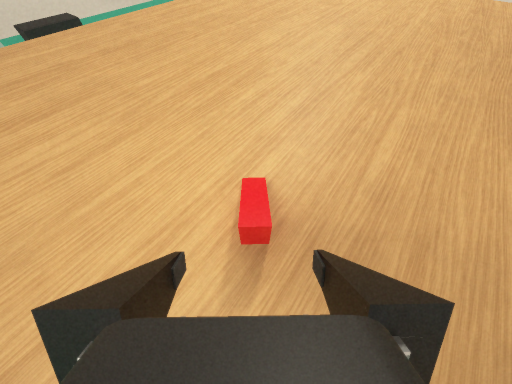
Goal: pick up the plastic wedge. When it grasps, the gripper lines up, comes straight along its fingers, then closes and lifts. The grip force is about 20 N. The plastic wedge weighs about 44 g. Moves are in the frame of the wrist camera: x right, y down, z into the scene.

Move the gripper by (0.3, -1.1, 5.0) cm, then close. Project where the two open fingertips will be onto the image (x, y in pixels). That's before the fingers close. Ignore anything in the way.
(210, 225) and (298, 224)

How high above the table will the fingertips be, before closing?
3.7 cm

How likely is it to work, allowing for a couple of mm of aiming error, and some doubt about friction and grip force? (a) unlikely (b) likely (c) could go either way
b

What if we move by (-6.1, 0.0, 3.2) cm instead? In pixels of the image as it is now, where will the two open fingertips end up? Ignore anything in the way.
(117, 245) and (217, 244)

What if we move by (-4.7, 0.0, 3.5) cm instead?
(139, 244) and (237, 243)

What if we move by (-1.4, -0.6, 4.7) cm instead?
(188, 233) and (278, 232)

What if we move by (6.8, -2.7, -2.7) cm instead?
(318, 219) and (484, 217)

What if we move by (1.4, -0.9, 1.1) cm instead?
(214, 240) and (330, 239)

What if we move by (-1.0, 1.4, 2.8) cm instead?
(185, 267) and (287, 265)

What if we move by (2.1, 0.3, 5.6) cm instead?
(233, 241) and (318, 240)
